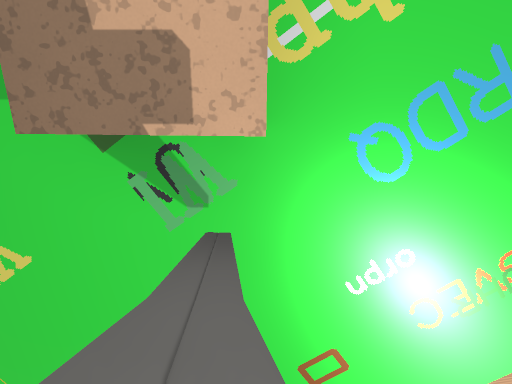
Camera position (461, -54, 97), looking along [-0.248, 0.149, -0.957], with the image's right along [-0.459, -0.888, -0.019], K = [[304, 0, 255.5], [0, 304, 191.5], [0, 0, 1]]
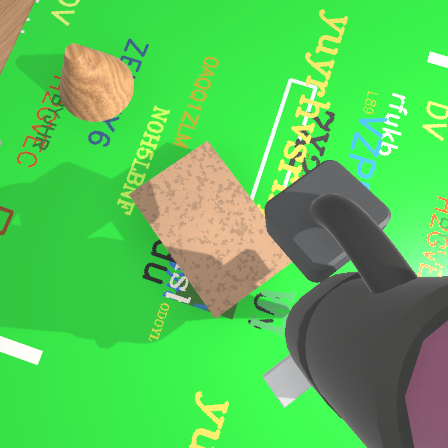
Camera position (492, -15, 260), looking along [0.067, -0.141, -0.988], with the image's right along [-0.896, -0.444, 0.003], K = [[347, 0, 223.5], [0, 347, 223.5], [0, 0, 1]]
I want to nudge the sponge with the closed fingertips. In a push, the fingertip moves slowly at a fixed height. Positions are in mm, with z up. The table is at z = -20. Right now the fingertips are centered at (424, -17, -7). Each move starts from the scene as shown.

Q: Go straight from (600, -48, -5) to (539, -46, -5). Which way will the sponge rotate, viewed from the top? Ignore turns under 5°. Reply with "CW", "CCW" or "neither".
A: neither

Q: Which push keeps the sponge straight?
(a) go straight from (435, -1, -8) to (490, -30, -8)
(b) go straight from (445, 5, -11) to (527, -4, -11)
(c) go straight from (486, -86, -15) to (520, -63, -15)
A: (a)

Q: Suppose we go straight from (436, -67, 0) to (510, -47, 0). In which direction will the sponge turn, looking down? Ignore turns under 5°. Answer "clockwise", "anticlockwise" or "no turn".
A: clockwise

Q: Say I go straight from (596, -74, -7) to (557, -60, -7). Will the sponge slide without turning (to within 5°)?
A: Yes

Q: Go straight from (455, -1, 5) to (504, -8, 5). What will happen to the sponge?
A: It slides, and turns clockwise by about 15° (seen from above).

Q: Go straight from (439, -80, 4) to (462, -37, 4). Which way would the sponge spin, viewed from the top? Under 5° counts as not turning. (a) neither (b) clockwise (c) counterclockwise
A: b

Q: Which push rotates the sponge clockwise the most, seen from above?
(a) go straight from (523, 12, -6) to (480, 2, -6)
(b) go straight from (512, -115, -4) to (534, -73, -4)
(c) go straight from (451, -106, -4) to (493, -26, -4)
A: (c)

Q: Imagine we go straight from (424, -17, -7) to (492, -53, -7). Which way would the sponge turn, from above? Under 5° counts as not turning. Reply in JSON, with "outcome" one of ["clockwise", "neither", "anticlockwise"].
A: {"outcome": "anticlockwise"}

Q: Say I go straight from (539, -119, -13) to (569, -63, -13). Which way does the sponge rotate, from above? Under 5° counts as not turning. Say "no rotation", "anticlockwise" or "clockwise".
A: anticlockwise

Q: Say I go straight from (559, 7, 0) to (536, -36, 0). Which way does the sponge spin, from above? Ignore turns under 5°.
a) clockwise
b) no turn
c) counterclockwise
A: a
